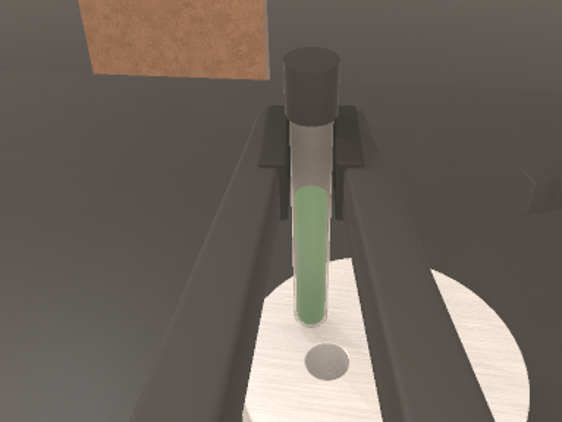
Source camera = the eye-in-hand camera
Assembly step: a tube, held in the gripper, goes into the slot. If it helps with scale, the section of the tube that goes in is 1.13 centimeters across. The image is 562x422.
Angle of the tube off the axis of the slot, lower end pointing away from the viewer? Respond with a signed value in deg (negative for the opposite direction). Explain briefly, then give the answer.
Lower end at (310, 315)
50 mm back along its center line: (311, 205)
If it were straight, that would be at (310, 193)
The difference has a component of 11.3 px toward the viewer
At about 2.0 px/mm, that's 11.3 / 2.0 = 5.6 mm
Its top leans asin(5.6 / 50) = 6° that way, so its lower end points away from the viewer
Answer: 6

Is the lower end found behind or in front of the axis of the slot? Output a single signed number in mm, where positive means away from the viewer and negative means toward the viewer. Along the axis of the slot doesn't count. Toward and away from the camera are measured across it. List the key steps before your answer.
Lower end at (310, 315), slot at (327, 360)
Gap along the axis ≈ 3.6 mm
Pushed straight in, it lands at (310, 322)
Its miss has a component of 37.6 px away from the viewer
Scale that way ≈ 2.47 px/mm
Offset = 37.6 / 2.47 = 15.2 mm
Answer: 15.2

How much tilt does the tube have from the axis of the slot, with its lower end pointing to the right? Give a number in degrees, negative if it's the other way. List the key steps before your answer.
Lower end at (310, 315)
50 mm back along its center line: (311, 205)
If it were straight, that would be at (310, 193)
The difference has a component of 1.0 px to the right
At about 3.43 px/mm, that's 1.0 / 3.43 = 0.3 mm
Its top leans asin(0.3 / 50) = 0° that way
Answer: 0

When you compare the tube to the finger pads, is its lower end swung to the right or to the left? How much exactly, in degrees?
0 degrees

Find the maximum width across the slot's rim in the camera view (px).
44 px

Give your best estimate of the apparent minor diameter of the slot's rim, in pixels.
37 px

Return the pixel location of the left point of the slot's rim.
(305, 360)

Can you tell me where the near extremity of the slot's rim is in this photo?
(327, 379)

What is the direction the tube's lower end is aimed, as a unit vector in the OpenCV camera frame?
[-0.01, 0.83, 0.57]

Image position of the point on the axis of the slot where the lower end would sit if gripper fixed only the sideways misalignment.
(327, 352)
